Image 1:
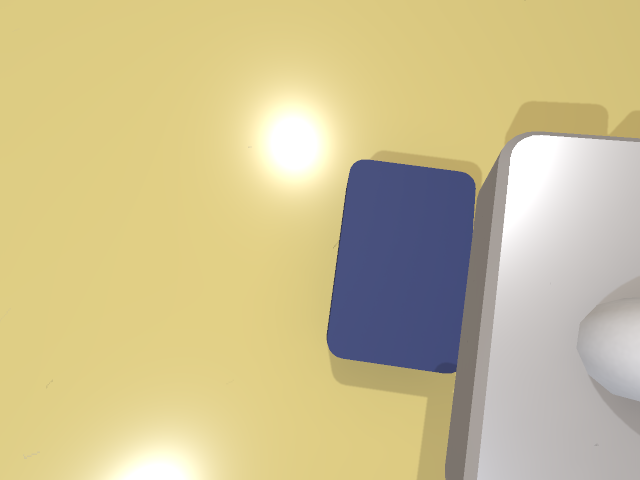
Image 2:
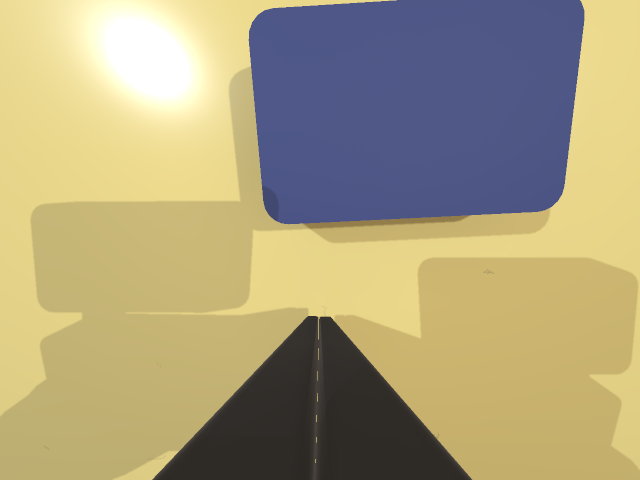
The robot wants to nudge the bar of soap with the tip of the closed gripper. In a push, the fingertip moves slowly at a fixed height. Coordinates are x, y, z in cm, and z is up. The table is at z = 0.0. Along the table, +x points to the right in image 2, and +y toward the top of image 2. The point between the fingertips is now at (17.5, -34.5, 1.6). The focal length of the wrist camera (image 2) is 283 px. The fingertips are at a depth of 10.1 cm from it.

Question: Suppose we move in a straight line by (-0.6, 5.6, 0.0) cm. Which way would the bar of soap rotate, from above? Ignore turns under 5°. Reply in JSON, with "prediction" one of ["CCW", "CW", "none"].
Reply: {"prediction": "CW"}

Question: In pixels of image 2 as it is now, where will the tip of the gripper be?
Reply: (301, 166)

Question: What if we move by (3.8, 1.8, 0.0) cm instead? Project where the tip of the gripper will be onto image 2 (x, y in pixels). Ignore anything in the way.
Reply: (430, 280)

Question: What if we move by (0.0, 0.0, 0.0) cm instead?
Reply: (318, 329)

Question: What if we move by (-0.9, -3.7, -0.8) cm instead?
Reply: (297, 401)
